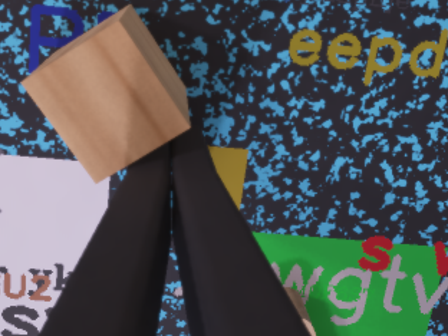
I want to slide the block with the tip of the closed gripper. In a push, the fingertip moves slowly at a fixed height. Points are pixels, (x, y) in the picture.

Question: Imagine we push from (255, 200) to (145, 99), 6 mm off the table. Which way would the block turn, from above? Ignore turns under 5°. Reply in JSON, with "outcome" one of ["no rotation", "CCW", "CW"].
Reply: {"outcome": "no rotation"}
